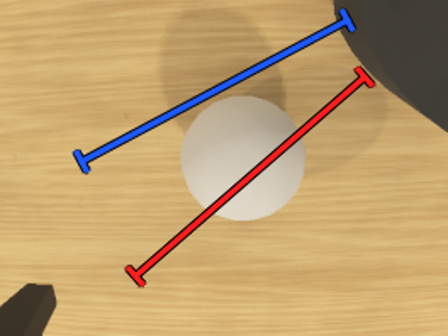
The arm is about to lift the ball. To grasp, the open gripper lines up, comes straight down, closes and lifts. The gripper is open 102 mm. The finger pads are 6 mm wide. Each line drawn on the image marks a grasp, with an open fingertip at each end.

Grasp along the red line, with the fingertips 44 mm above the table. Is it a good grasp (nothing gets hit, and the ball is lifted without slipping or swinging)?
No.
